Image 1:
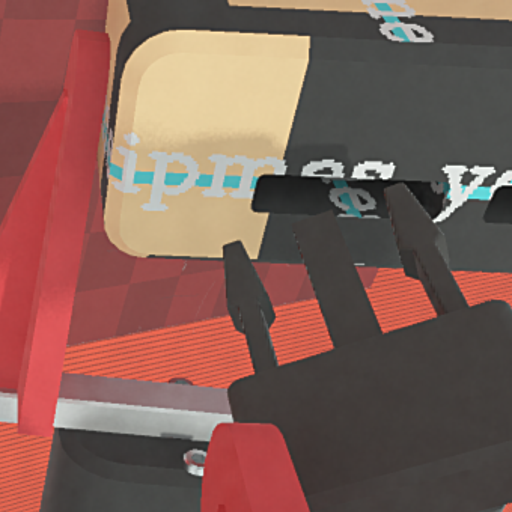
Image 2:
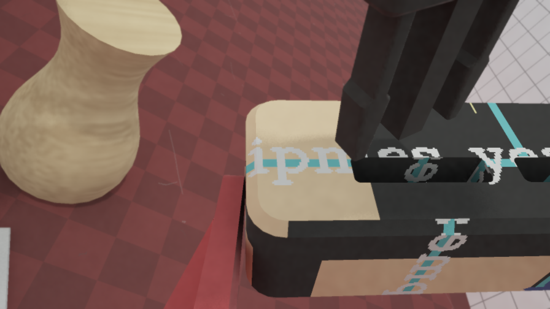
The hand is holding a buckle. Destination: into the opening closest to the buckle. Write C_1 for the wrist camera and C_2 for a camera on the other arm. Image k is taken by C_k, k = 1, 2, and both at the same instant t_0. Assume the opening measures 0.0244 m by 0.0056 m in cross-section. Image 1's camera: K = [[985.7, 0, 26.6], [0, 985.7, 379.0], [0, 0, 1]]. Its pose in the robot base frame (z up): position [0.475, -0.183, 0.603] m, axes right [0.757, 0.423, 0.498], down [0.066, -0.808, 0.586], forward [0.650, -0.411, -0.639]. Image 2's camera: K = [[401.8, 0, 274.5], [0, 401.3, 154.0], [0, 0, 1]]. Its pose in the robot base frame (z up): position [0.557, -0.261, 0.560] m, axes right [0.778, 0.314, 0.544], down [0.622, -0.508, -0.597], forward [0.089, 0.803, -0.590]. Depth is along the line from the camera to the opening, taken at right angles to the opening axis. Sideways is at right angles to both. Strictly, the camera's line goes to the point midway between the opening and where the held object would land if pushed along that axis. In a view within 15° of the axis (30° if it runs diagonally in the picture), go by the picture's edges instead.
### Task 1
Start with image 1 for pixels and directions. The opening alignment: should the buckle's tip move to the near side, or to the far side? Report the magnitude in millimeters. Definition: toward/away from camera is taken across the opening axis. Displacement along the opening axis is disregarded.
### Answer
4.4 mm to the far side

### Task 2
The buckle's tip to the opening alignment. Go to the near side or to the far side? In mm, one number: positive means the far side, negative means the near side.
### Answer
4.4

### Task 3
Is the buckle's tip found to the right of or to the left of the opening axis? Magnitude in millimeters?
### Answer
5.1 mm left

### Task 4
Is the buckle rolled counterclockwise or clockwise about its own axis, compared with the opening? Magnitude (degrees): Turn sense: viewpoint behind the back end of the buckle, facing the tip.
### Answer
27 deg counterclockwise
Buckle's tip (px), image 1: (315,230)
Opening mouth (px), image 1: (349,197)
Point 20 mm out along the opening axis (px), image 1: (393,295)
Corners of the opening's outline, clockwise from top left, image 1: (258,173), (452,182), (437,220), (248,212)
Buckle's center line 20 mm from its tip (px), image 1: (357,341)
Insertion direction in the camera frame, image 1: [0.00, -0.68, 0.73]
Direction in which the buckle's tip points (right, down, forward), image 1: [0.00, -0.68, 0.73]
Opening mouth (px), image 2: (421,169)
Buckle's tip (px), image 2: (398,127)
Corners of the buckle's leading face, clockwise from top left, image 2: (333,139), (435,98), (457,116), (354,162)
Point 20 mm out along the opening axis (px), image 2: (470,76)
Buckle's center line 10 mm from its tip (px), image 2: (419,75)
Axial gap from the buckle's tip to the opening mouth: 9.3 mm
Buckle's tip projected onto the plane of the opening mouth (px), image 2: (382,165)
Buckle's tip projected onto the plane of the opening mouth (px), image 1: (299,188)

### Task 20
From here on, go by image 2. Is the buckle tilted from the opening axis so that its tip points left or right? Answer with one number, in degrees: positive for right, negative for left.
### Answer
0
